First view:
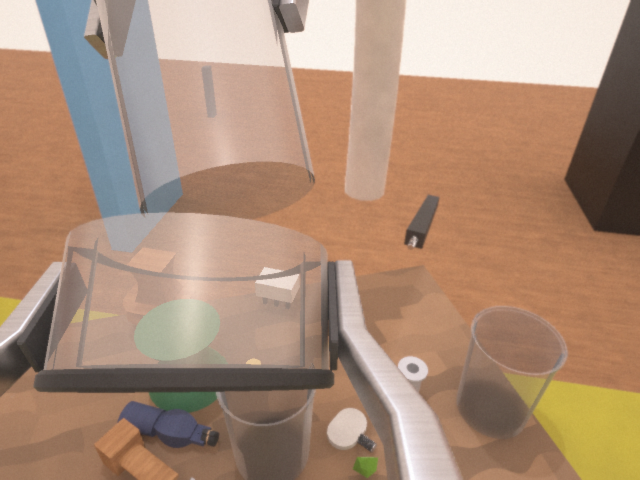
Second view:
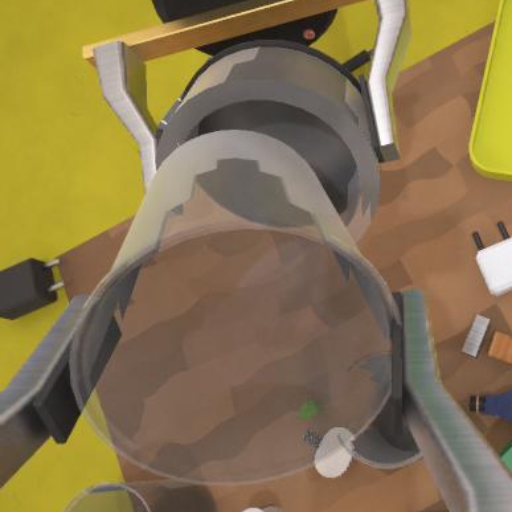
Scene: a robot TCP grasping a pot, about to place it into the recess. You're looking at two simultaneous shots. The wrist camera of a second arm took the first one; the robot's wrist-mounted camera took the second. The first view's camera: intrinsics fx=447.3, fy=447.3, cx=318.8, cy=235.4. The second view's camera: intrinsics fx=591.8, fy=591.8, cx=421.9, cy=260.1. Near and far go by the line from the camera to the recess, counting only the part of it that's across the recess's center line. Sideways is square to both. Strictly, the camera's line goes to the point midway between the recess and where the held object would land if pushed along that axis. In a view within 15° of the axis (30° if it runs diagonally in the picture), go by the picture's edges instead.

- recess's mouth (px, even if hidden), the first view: [205, 255]
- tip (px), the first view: [231, 199]
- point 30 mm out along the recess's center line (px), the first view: [212, 165]
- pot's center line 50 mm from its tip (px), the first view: [202, 60]
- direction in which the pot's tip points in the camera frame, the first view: [0.24, 0.95, -0.21]
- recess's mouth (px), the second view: [270, 186]
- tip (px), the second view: [239, 214]
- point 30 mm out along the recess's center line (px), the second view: [258, 234]
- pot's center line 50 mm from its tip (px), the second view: [245, 291]
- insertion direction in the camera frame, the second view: [-0.09, -0.58, 0.81]
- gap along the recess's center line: 18 mm
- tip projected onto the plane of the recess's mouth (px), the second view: [248, 187]
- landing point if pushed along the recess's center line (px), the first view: [228, 254]
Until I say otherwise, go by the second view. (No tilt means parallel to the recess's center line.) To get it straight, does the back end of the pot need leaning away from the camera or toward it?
Away from the camera
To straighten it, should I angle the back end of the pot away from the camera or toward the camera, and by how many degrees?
Away from the camera, 12 degrees
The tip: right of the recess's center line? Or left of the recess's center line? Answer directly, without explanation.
left
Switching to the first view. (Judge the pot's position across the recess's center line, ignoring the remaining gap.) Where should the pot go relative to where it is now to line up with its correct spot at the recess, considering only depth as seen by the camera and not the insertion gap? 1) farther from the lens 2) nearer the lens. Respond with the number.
1
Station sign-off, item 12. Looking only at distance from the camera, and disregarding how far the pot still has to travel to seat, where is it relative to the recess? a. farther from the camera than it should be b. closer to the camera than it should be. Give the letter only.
b
